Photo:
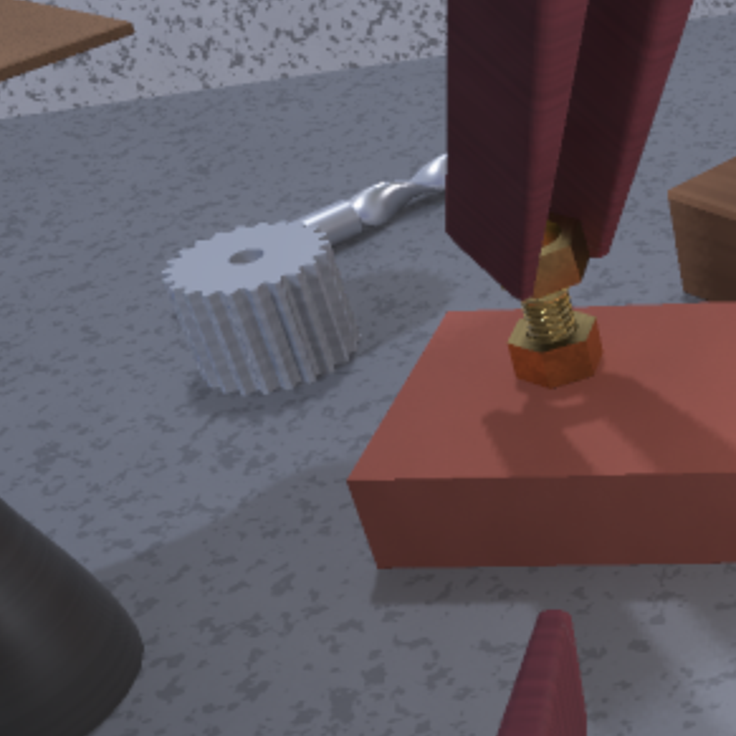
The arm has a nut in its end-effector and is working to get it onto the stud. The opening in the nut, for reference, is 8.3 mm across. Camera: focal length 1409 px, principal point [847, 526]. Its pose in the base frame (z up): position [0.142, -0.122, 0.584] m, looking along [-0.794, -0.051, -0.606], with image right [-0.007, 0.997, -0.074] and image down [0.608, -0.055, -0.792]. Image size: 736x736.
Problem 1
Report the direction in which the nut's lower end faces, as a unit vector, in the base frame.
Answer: [-0.09, 0.06, -0.99]
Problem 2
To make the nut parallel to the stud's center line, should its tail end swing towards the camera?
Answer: no
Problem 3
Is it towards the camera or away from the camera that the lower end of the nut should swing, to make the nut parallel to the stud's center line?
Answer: towards
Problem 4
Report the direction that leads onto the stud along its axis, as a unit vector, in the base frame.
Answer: [0.00, 0.00, -1.00]
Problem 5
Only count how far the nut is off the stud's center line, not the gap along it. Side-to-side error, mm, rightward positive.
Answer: 1.2 mm
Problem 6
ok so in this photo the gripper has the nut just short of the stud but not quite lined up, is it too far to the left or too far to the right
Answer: too far to the right
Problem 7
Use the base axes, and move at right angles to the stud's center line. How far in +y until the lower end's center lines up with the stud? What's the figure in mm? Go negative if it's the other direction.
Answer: -1.2
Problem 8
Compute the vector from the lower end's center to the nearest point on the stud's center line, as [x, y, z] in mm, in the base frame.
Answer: [-0.1, -1.2, 0.0]
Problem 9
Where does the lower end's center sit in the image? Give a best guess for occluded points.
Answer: [547, 274]
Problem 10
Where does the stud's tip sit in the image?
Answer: [543, 290]
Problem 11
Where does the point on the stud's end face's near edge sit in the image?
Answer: [545, 301]
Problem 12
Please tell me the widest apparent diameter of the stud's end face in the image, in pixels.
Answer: 50
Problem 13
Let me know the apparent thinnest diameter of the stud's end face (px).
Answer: 22
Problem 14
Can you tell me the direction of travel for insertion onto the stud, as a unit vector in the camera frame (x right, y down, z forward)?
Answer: [0.07, 0.79, 0.61]
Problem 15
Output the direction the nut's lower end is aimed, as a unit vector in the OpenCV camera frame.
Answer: [0.14, 0.73, 0.67]
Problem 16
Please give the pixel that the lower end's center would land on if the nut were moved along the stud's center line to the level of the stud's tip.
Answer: [550, 290]
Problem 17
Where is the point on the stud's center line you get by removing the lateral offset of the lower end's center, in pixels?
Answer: [539, 274]
